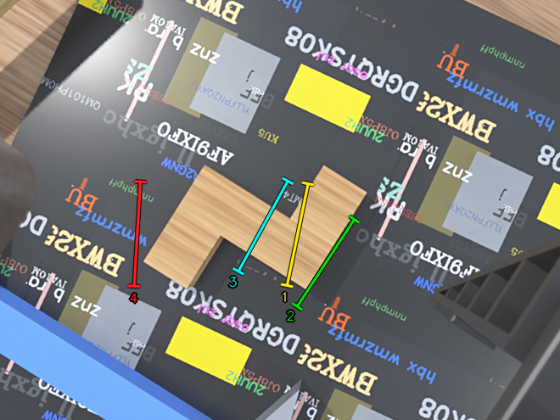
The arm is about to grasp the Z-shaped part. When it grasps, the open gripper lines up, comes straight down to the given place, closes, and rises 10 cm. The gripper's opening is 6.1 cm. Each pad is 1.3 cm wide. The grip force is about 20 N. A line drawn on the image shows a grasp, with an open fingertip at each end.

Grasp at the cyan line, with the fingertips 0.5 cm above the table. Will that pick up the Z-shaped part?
Yes.
